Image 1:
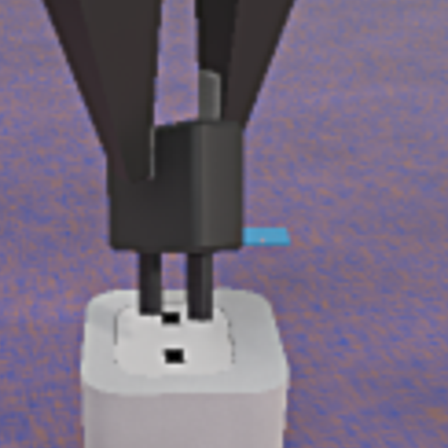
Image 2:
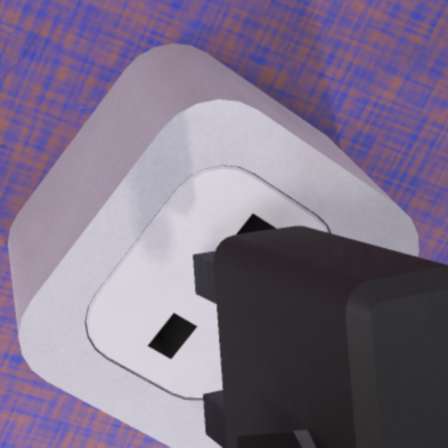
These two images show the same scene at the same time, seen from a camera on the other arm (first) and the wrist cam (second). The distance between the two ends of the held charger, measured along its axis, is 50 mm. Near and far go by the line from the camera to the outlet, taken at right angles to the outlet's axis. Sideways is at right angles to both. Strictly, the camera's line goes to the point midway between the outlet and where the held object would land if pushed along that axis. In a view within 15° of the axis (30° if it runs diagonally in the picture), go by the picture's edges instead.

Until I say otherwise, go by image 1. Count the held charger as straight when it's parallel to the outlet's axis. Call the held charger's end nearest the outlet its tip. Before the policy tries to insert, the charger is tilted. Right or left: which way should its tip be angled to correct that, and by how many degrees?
Left, 2 degrees
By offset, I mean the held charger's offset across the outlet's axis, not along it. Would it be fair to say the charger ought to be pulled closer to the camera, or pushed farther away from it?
pushed
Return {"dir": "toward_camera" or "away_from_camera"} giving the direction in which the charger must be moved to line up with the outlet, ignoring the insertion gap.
{"dir": "away_from_camera"}
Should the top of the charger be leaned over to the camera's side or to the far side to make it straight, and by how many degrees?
To the camera's side, 23 degrees.
